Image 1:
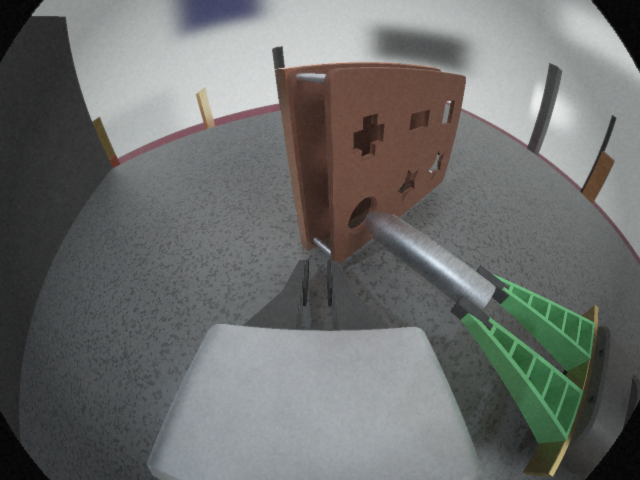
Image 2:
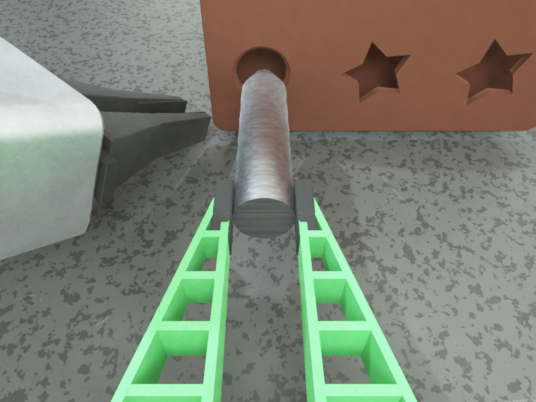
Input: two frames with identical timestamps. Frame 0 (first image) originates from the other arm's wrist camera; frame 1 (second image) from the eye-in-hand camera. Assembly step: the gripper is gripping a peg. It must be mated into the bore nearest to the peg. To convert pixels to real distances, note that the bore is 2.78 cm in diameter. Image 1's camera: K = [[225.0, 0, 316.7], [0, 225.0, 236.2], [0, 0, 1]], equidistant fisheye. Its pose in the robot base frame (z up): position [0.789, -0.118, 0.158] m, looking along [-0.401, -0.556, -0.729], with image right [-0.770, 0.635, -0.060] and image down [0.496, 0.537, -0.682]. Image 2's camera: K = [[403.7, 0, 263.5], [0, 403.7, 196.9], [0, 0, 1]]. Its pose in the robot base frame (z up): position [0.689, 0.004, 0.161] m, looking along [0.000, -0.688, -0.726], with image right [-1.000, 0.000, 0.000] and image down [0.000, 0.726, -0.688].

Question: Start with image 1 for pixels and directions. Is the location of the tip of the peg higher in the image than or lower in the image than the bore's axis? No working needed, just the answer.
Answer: higher
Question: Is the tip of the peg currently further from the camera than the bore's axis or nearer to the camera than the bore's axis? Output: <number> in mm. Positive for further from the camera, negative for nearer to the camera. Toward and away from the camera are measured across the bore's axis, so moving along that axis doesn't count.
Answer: +0.7
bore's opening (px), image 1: [363, 215]
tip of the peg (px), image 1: [370, 218]
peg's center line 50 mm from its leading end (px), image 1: [426, 257]
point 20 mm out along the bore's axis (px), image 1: [384, 229]
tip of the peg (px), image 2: [263, 79]
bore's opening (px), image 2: [261, 74]
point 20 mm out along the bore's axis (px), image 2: [261, 94]
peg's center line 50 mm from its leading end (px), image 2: [263, 138]
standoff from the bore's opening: 5.8 mm
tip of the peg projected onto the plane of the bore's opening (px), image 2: [263, 73]
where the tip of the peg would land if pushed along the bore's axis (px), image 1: [364, 214]
